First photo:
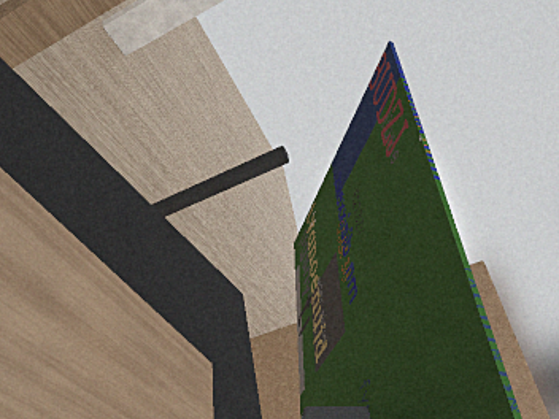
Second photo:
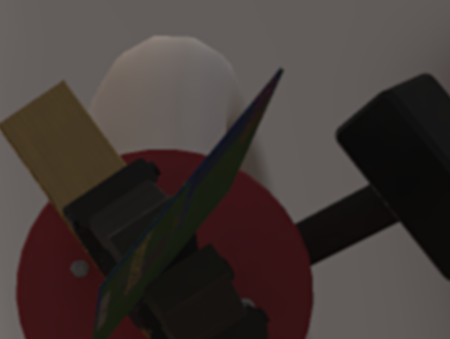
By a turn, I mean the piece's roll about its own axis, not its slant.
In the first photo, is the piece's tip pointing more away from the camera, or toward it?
away

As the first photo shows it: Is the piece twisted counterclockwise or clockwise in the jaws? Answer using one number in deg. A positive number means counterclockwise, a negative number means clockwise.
-17

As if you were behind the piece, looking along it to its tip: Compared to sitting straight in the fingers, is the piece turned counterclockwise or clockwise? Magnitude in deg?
clockwise, 17 degrees
